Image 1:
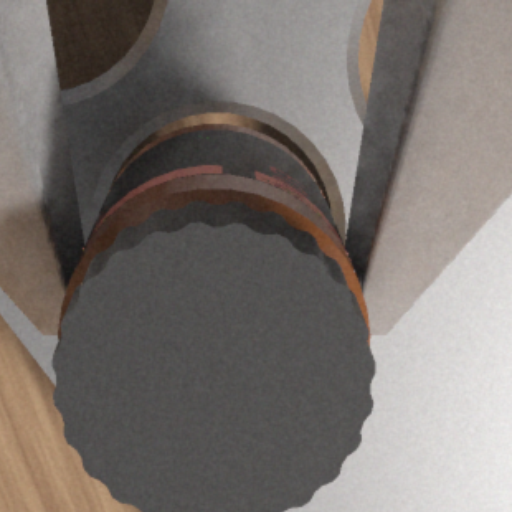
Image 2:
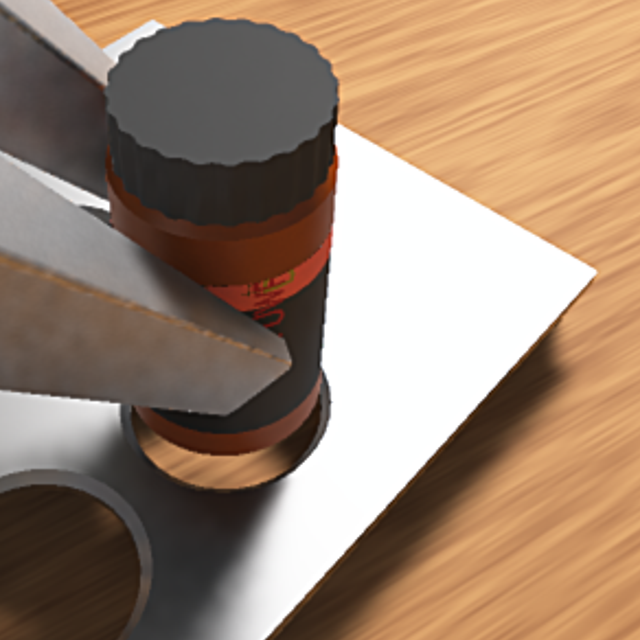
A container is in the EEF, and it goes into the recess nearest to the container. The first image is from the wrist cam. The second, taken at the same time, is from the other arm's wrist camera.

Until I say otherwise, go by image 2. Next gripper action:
It's lined up and straight, so slide it straight in.

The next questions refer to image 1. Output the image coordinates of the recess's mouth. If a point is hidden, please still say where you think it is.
[217, 234]

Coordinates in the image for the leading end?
[215, 241]

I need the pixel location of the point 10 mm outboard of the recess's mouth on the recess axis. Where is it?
[217, 247]

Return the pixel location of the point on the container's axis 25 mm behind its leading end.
[214, 279]

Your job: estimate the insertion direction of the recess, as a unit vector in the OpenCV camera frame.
[0.00, -0.39, 0.92]

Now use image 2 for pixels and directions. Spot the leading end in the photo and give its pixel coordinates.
[225, 379]

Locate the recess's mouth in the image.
[226, 398]

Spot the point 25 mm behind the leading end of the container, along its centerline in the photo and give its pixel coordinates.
[224, 293]

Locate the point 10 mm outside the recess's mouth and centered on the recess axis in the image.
[226, 366]

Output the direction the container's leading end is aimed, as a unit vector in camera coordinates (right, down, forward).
[-0.03, 0.73, 0.68]

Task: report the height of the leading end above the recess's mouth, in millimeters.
6.7

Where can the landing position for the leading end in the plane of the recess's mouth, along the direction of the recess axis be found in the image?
[225, 400]

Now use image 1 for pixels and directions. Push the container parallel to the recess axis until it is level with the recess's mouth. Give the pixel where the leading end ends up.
[215, 232]

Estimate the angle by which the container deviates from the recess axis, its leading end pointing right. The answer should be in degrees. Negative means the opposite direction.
0.1
